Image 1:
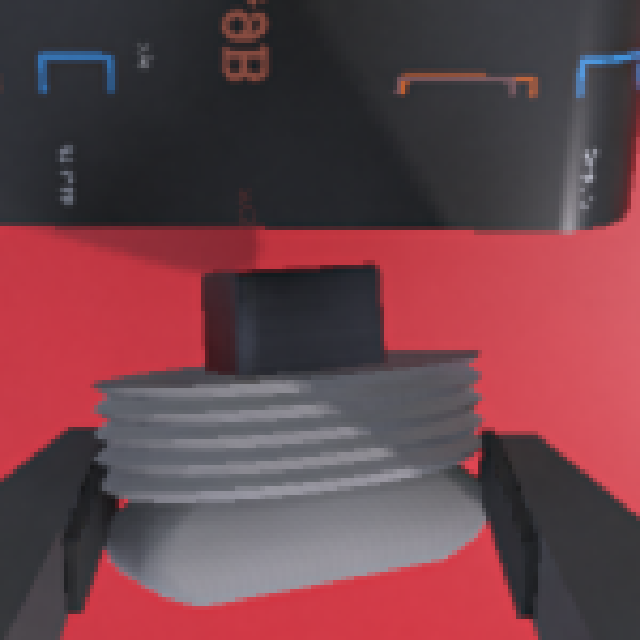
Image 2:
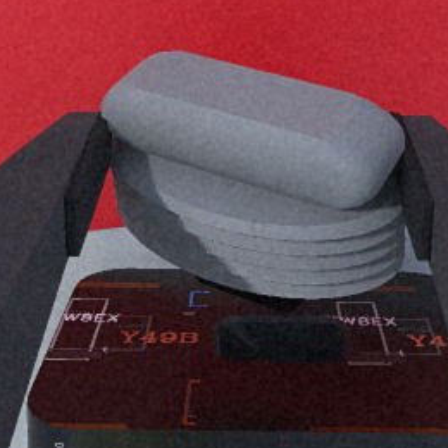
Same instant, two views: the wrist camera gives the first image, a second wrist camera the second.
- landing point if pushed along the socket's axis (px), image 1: (290, 157)
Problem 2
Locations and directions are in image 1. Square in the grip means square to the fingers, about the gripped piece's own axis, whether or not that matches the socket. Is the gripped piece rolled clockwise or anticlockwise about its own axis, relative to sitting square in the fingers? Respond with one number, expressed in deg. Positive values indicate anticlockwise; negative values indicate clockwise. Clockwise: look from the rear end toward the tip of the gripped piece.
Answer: -28
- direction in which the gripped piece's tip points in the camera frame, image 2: [0.06, 0.87, 0.48]
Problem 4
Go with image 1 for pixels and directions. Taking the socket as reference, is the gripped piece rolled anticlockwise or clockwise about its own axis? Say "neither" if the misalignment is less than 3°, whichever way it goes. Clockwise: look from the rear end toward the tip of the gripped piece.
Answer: clockwise
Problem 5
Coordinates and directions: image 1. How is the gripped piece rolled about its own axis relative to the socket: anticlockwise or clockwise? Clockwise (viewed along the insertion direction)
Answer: clockwise
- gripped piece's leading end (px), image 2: (257, 273)
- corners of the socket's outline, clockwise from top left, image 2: (219, 317), (342, 318), (351, 360), (216, 358)
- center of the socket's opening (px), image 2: (282, 337)
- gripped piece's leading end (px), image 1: (289, 267)
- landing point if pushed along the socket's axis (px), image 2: (256, 350)
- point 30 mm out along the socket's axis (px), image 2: (284, 175)
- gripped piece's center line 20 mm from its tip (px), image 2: (251, 182)
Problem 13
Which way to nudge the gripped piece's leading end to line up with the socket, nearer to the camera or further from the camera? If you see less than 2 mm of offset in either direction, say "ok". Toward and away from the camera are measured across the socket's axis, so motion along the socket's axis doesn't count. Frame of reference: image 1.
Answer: further
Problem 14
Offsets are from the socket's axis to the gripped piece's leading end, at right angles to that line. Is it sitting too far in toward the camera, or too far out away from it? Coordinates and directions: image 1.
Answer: Too far in toward the camera
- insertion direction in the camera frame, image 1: [0.01, -0.92, -0.39]
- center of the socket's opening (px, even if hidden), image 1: (253, 145)
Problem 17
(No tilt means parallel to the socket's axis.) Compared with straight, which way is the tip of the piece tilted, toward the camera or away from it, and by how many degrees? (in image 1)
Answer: Away from the camera, 22°
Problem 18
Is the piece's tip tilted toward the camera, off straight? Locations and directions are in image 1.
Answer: No.
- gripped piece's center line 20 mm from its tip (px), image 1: (299, 429)
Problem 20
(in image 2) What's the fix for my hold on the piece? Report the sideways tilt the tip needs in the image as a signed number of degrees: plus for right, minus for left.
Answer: -3°
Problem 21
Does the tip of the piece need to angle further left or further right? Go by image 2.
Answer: Further left
